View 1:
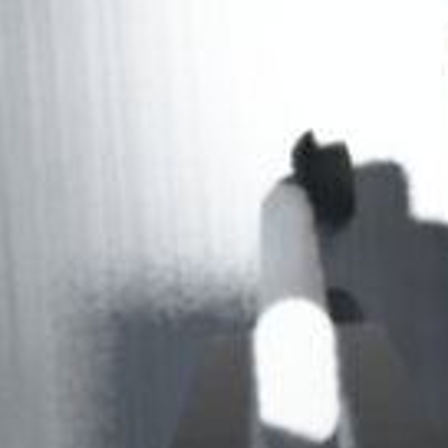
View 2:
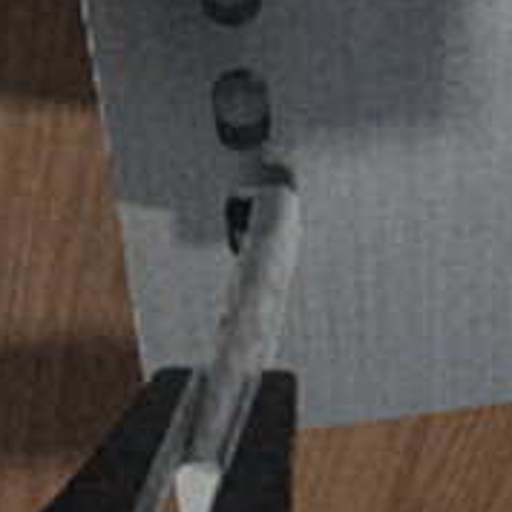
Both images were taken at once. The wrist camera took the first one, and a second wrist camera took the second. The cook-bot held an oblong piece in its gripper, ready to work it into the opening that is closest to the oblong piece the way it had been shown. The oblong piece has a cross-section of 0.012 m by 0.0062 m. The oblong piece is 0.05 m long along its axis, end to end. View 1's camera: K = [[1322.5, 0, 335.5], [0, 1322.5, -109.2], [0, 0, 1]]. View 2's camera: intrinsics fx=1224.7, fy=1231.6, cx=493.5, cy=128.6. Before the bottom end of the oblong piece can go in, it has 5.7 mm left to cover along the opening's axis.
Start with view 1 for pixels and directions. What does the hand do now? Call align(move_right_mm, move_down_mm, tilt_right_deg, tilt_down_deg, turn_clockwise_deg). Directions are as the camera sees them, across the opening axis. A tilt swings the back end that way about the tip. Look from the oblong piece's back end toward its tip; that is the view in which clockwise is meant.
align(3.3, -5.2, -13, 2, 0)
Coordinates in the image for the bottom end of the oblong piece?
(286,233)
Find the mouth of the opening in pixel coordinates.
(322,181)
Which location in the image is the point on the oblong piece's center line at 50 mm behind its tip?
(296,373)
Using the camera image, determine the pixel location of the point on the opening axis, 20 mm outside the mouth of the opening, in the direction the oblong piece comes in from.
(290,222)
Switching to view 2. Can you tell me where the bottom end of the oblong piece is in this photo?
(278,218)
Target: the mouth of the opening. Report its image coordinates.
(252,225)
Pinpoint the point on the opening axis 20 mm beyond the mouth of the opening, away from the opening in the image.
(260,312)
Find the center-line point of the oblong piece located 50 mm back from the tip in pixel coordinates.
(207,496)
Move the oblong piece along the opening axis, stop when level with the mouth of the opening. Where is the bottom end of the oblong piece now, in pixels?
(275,195)
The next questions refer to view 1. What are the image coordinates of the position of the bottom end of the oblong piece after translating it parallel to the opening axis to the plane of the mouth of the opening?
(296,221)
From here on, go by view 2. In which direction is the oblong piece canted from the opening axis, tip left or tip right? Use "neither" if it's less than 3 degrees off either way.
Right
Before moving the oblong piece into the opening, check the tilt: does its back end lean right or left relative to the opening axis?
Left
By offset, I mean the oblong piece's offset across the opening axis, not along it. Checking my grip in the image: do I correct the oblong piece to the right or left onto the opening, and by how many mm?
Left, 3.8 mm
